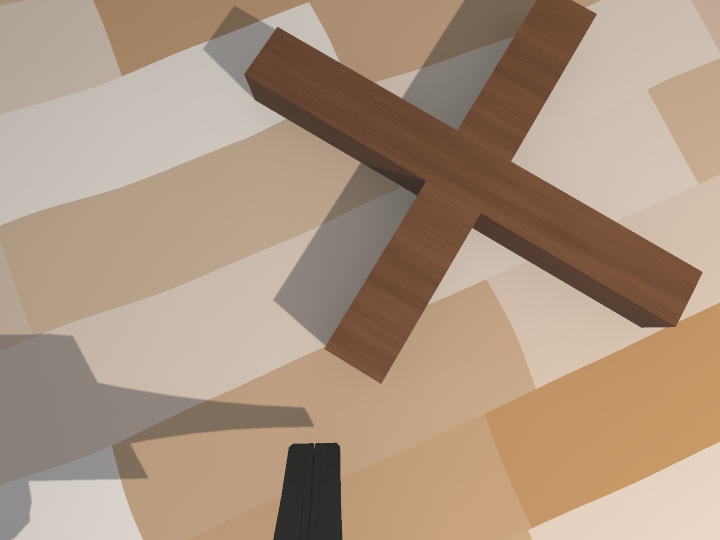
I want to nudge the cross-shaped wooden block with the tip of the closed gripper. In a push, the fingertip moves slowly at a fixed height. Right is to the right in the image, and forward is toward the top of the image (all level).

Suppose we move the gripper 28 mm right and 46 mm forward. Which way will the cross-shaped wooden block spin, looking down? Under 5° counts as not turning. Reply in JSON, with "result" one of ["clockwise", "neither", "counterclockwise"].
{"result": "neither"}

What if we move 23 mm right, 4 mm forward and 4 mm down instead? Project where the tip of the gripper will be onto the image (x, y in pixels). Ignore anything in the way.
(394, 428)
